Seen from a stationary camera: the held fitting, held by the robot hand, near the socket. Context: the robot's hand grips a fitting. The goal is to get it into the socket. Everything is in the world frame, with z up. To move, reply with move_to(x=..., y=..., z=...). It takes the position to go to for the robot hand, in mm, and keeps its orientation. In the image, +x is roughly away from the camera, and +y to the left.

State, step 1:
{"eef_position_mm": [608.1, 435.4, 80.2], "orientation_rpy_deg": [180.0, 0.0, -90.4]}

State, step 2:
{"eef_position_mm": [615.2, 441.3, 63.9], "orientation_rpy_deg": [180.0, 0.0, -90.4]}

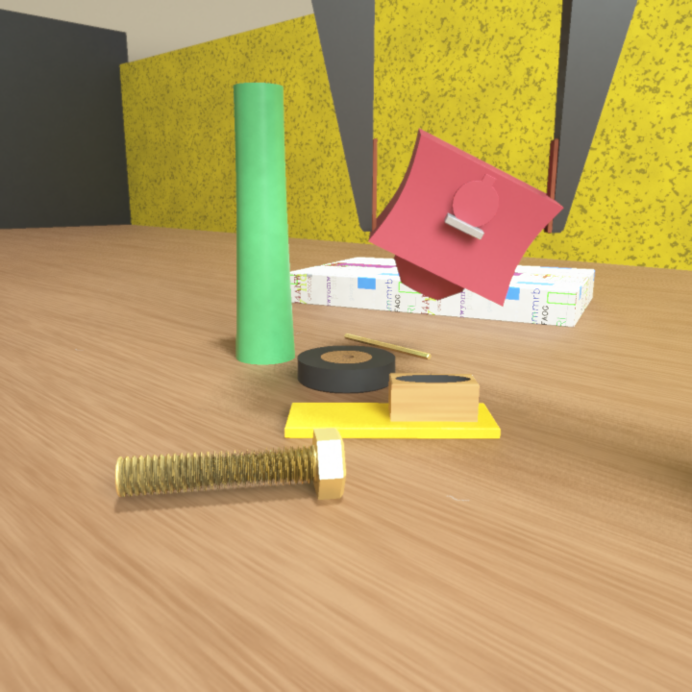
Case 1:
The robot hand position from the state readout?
[615.2, 441.3, 63.9]
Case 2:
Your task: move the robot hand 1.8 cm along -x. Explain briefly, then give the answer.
Now at [615.2, 441.3, 63.9]
Move by [-18.0, 0.0, 0.0]
x: 615.2 - 18.0 = 597.2
y: 441.3 + 0.0 = 441.3
z: 63.9 + 0.0 = 63.9
So: move_to(x=597.2, y=441.3, z=63.9)
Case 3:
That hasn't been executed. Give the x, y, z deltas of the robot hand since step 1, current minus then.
[7.1, 5.9, -16.3]
